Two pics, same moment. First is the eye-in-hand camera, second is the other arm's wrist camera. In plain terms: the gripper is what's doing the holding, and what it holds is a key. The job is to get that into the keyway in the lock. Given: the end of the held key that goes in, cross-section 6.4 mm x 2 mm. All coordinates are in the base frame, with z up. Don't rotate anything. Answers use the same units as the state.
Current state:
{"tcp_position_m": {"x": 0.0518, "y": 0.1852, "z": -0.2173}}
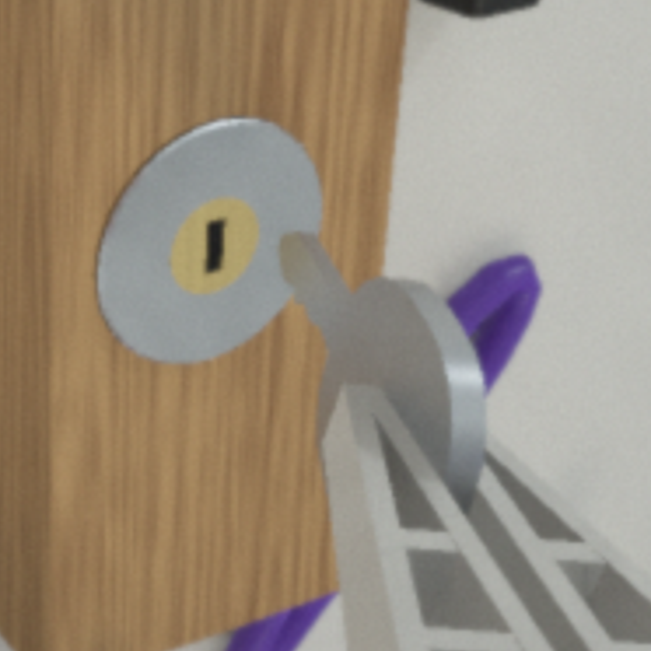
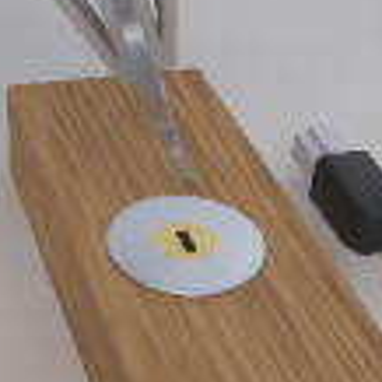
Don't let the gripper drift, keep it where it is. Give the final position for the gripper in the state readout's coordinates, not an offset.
{"x": 0.0518, "y": 0.1852, "z": -0.2173}
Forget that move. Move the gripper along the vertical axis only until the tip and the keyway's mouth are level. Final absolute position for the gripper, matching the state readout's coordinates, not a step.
{"x": 0.0518, "y": 0.1852, "z": -0.2289}
